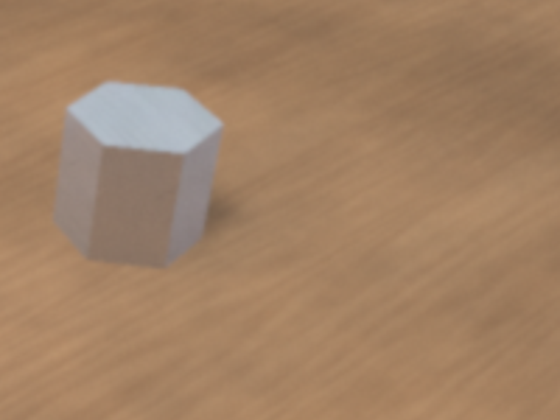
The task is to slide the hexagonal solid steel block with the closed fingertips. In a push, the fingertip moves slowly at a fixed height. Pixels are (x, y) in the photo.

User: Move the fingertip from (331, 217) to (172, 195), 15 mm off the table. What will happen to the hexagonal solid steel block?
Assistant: It slides along with almost no turn.

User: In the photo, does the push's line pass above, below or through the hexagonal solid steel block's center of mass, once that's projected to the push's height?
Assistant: Through it

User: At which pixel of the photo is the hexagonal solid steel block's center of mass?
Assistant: (135, 174)

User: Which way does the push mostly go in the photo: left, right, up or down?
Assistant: left
